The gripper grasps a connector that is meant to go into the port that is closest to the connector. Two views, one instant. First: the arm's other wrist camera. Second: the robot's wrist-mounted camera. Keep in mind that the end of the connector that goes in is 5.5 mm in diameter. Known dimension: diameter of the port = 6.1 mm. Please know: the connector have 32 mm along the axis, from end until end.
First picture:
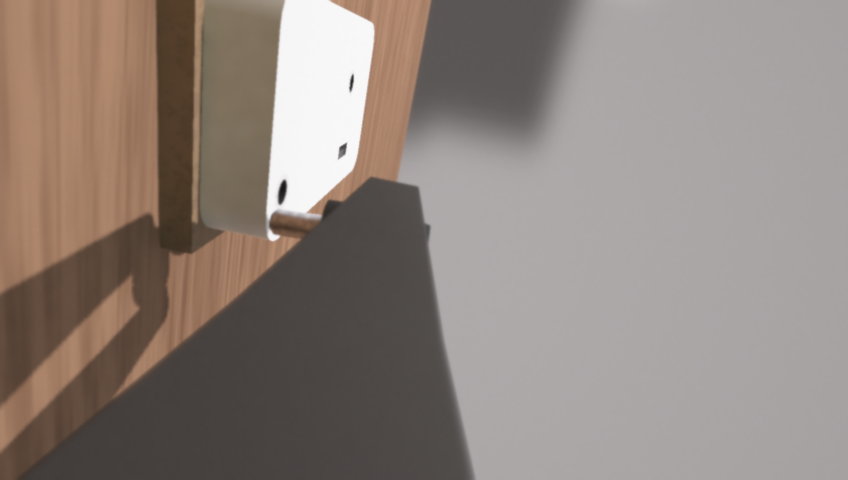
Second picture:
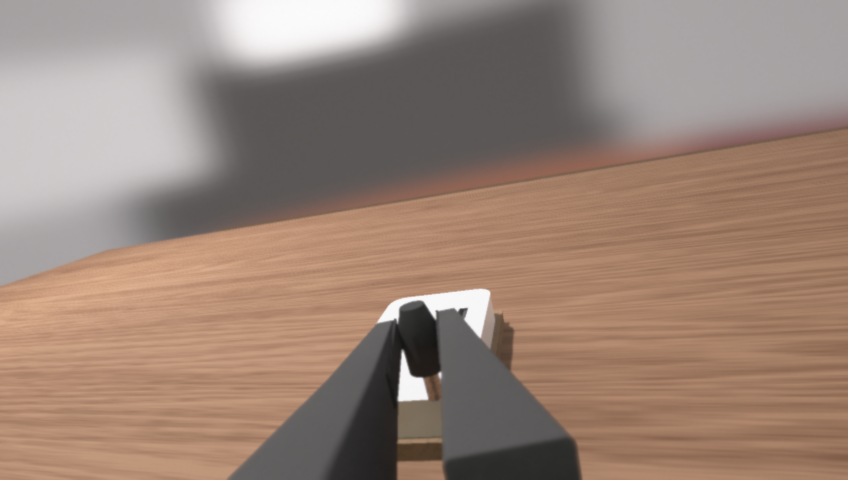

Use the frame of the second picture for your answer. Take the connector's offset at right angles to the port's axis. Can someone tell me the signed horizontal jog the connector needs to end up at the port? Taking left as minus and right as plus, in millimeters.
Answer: +1.8 mm

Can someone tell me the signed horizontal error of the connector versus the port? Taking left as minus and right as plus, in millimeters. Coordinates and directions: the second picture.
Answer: -1.8 mm

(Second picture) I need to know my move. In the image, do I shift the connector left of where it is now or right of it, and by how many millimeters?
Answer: Right of it, 1.8 mm

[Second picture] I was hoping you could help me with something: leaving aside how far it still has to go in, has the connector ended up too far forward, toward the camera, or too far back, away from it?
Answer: forward

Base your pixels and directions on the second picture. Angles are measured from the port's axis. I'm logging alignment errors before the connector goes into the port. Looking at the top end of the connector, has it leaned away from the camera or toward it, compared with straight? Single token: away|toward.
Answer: away

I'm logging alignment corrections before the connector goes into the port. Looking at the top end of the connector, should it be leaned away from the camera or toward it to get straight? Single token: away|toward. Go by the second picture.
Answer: toward

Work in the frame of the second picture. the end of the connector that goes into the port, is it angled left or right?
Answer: right

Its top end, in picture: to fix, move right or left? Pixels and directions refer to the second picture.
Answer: right

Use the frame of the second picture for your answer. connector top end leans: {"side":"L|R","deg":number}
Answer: {"side":"L","deg":1.7}
